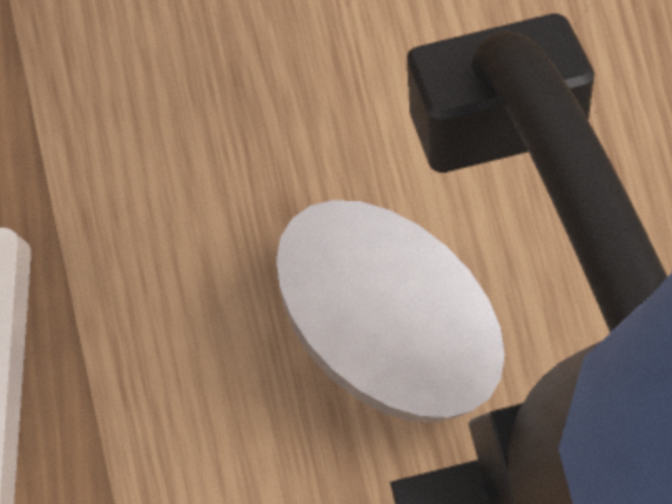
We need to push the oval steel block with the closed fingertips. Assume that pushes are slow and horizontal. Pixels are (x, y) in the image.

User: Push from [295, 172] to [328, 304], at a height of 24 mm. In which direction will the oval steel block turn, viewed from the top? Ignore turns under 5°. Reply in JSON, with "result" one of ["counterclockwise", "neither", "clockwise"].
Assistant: {"result": "counterclockwise"}
